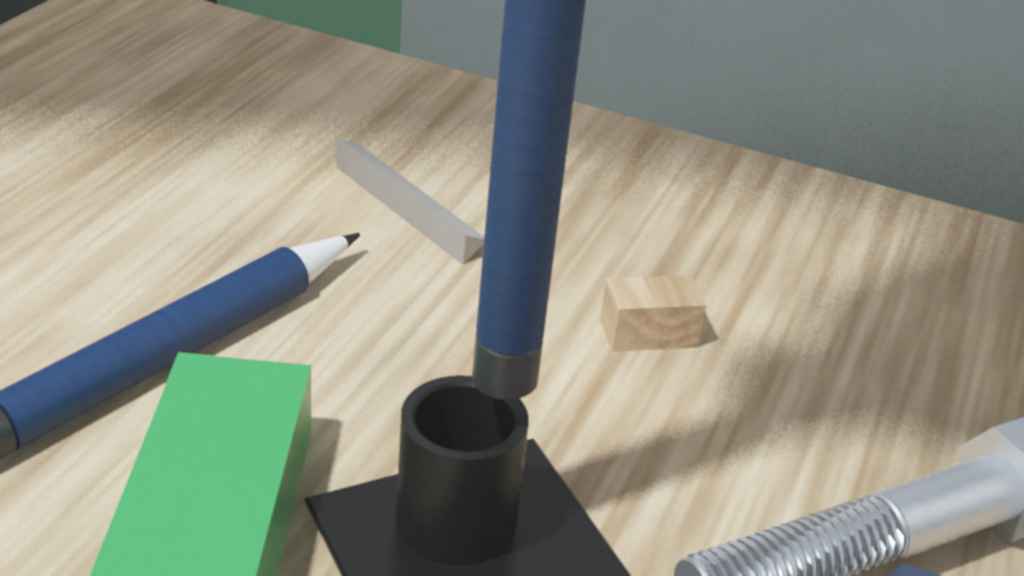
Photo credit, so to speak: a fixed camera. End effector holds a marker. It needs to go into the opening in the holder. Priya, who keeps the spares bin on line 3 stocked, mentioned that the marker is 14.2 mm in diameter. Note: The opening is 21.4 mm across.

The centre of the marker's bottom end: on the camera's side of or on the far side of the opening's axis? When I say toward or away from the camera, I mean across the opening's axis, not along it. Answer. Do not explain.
Far side
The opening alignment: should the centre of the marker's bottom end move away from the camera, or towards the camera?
Towards
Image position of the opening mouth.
x=465, y=415
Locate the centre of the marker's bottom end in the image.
x=504, y=381
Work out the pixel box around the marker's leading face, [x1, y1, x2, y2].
[476, 363, 533, 400]
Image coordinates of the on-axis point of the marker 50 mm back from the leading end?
x=526, y=178
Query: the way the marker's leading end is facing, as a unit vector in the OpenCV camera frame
[-0.09, 0.81, 0.57]
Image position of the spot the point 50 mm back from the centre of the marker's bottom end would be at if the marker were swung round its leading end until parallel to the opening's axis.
x=526, y=178
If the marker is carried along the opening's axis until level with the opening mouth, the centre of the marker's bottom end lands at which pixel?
x=501, y=409
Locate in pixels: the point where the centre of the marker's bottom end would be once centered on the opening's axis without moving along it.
x=467, y=388
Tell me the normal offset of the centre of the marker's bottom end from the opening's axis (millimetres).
8 mm
